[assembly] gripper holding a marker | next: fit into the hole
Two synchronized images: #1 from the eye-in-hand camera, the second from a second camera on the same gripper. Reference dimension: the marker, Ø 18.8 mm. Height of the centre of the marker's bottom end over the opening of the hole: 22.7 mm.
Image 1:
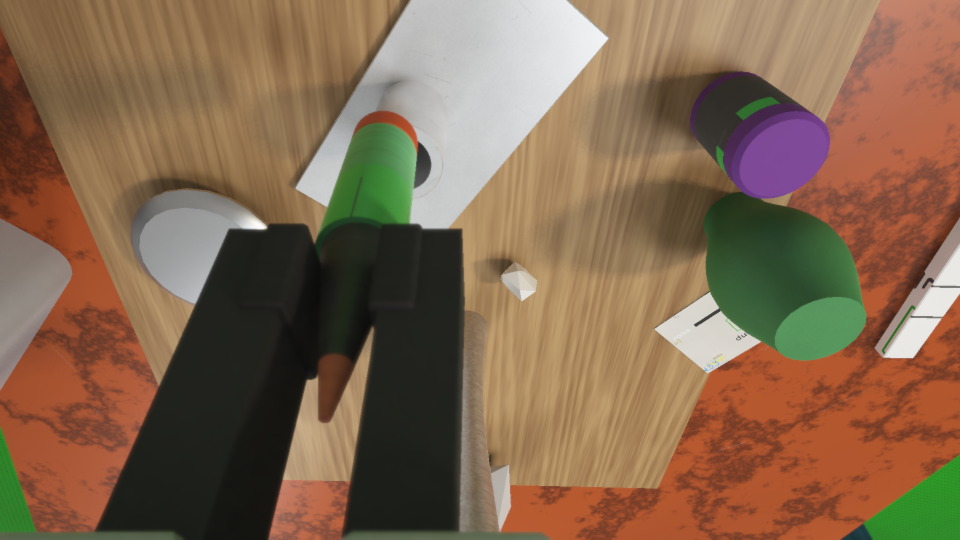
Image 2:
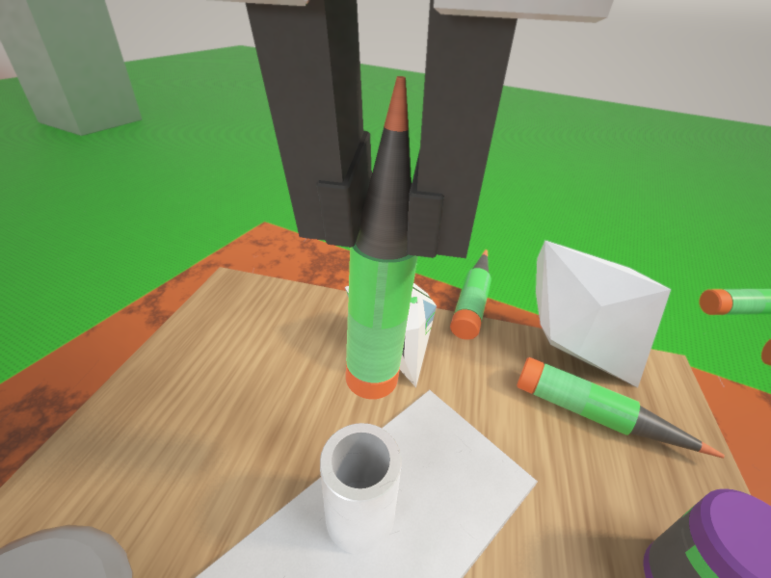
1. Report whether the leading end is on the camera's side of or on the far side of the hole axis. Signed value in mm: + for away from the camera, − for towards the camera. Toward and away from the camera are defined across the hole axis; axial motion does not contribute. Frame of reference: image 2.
18
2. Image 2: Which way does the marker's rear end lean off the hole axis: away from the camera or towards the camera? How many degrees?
1° towards
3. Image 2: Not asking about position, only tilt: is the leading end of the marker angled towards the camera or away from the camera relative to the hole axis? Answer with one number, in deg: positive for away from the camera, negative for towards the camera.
1
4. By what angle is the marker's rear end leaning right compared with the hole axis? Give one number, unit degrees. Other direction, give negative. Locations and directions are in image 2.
2
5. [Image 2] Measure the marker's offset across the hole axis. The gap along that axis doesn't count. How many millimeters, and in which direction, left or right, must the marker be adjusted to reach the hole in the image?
3 mm, left
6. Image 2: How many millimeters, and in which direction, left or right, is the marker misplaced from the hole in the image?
3 mm, right
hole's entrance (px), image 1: (401, 163)
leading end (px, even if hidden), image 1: (386, 140)
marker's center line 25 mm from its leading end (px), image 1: (377, 180)
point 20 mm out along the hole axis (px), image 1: (394, 190)
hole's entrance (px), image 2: (360, 458)
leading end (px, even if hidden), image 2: (371, 378)
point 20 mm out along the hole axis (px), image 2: (361, 427)
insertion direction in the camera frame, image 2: [-0.05, 0.79, 0.61]
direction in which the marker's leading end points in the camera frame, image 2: [-0.09, 0.78, 0.62]
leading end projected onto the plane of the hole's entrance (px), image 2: (370, 415)
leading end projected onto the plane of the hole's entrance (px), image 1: (395, 113)
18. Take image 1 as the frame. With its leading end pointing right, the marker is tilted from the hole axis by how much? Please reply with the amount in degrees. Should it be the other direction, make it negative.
-2
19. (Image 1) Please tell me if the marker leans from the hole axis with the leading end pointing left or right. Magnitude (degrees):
2° left
